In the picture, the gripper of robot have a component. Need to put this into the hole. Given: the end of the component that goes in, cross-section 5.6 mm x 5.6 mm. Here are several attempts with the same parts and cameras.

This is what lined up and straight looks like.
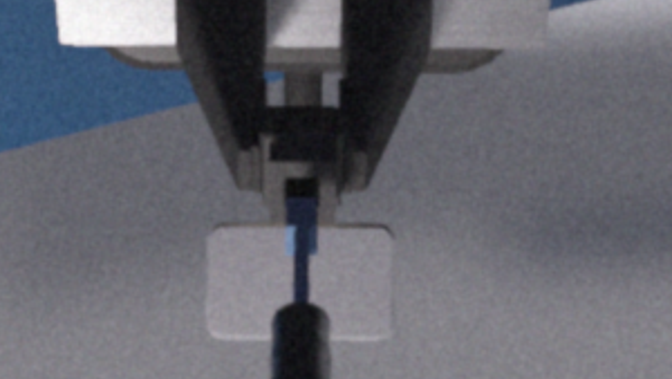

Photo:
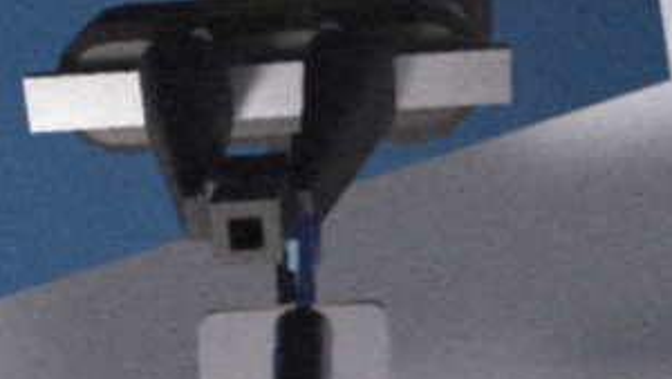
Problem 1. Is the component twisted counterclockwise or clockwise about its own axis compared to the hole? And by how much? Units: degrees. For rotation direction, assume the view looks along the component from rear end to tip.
clockwise, 4 deg
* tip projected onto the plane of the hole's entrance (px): x=305, y=222
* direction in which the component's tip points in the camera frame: [0.00, -0.41, 0.91]

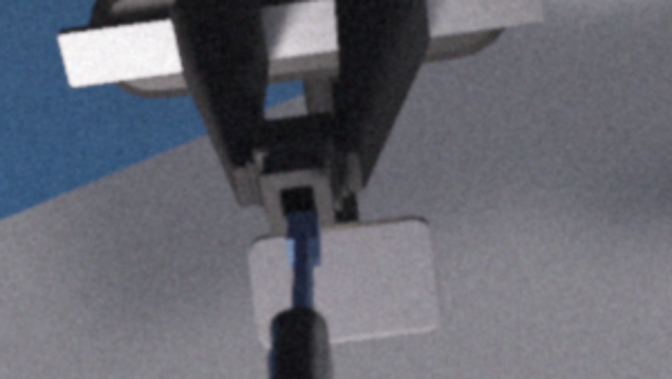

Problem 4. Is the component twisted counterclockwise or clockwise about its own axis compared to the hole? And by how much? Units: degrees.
clockwise, 1 deg
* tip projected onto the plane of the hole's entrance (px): x=304, y=199
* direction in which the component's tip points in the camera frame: [0.00, -0.42, 0.91]

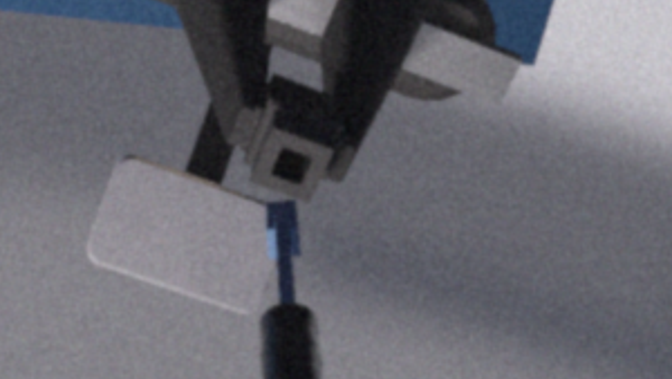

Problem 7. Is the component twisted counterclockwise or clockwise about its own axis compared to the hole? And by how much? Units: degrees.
counterclockwise, 26 deg
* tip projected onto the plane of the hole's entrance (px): x=284, y=166
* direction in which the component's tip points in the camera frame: [-0.06, -0.45, 0.89]

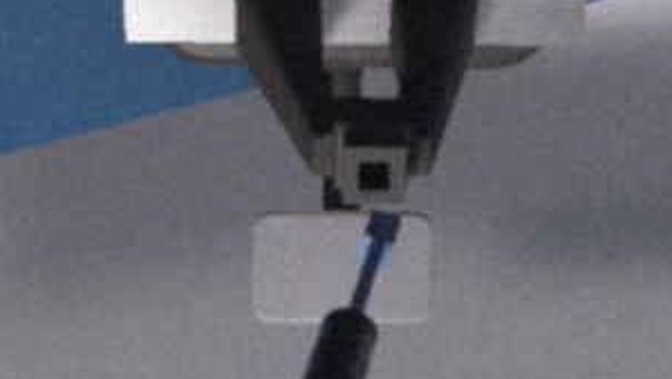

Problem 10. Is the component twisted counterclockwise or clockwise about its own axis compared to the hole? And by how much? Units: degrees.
clockwise, 14 deg
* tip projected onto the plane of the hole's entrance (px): x=375, y=160
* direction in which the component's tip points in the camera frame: [0.19, -0.42, 0.89]

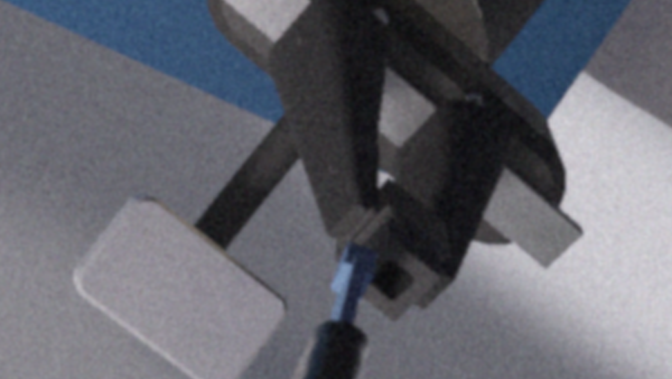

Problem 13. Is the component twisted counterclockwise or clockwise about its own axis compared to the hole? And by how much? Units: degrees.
counterclockwise, 17 deg
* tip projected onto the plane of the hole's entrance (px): x=358, y=257
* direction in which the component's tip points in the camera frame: [0.13, -0.32, 0.94]

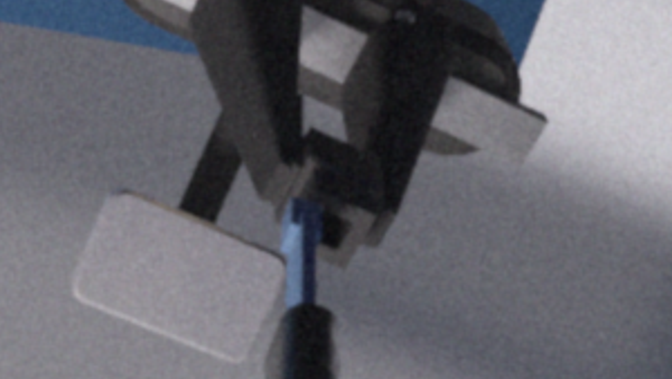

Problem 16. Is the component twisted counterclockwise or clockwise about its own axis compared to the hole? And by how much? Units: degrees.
counterclockwise, 7 deg
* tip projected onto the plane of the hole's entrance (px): x=301, y=211
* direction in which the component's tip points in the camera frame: [-0.01, -0.45, 0.89]

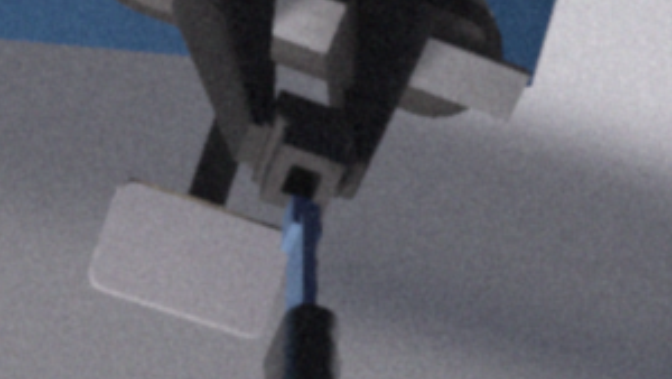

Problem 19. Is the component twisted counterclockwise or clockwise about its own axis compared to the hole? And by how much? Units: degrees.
0 deg
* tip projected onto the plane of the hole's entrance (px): x=302, y=182
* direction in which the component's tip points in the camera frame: [-0.01, -0.45, 0.89]
